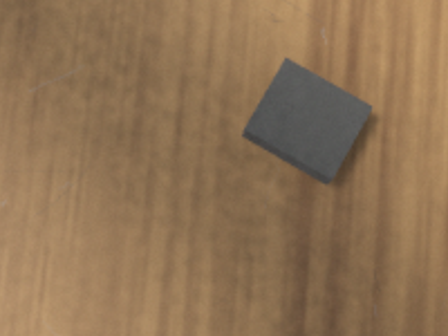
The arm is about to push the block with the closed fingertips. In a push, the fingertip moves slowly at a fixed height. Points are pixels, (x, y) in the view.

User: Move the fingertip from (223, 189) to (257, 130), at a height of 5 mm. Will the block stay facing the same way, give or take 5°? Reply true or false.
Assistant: false
